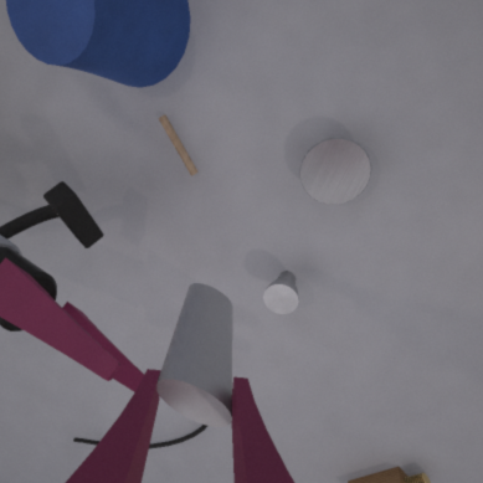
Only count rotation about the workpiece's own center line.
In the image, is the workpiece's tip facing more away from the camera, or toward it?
away
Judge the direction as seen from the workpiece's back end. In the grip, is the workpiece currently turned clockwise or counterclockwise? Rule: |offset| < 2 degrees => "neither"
clockwise
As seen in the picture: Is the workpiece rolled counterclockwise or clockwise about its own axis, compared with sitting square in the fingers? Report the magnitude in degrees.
clockwise, 25 degrees
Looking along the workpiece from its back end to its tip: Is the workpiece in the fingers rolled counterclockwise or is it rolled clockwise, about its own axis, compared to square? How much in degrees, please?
clockwise, 25 degrees
